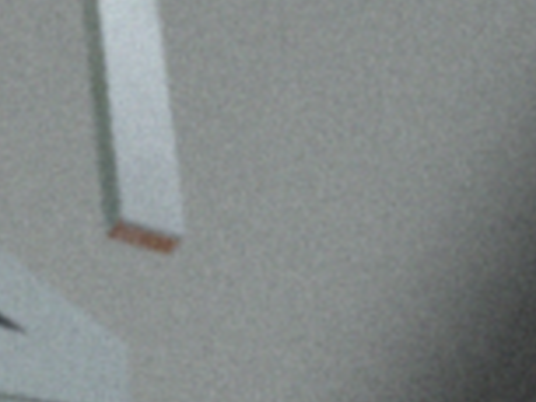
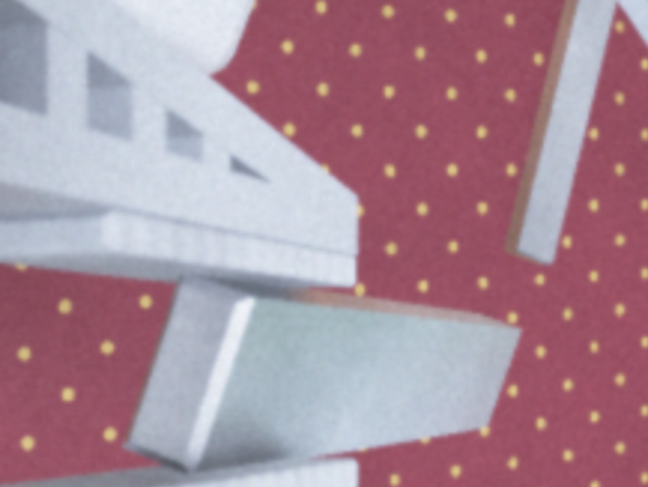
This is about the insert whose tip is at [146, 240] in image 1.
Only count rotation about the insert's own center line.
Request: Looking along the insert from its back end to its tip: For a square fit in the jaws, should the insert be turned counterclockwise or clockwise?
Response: counterclockwise
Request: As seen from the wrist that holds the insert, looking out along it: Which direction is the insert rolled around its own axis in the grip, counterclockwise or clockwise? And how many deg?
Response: clockwise, 20 deg
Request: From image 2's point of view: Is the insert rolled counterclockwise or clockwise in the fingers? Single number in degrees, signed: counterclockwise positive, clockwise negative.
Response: -20
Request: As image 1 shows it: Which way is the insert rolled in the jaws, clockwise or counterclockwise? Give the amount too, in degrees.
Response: counterclockwise, 20 deg
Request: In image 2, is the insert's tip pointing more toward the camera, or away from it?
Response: away
